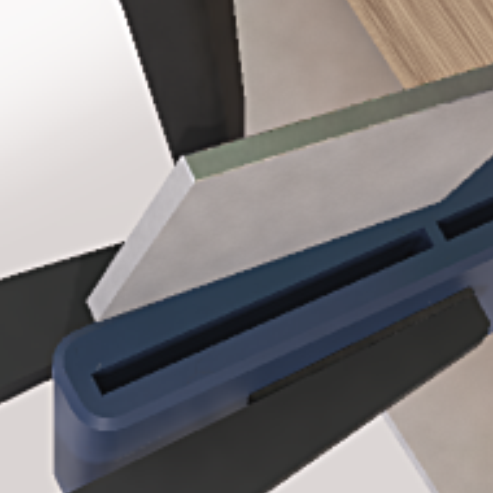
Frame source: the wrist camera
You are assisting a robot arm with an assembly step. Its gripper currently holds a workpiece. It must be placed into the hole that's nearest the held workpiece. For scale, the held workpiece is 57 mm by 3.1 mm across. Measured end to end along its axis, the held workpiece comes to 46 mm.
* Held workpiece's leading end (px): (274, 248)
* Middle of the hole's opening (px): (270, 307)
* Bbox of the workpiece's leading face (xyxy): [86, 183, 439, 322]
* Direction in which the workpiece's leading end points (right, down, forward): [-0.41, 0.21, 0.89]
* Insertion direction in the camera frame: [-0.24, 0.23, 0.94]
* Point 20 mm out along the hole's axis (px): (291, 257)
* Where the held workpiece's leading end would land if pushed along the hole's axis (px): (259, 289)
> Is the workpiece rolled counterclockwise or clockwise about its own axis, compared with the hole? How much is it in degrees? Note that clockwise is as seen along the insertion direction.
Clockwise, 1°
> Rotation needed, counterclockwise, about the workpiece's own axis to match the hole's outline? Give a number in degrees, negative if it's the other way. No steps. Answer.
1
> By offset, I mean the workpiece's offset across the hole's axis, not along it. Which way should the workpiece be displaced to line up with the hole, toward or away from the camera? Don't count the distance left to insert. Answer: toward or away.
toward
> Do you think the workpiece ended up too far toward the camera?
No
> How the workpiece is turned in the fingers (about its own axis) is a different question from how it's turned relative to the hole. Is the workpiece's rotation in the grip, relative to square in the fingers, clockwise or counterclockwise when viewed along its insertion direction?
Counterclockwise
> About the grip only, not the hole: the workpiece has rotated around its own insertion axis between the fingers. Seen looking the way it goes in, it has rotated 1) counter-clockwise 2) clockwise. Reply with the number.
1
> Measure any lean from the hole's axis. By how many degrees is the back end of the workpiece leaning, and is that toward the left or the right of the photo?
10°, toward the right.
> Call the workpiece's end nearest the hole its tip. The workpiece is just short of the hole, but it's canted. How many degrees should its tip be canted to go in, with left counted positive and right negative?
-10°
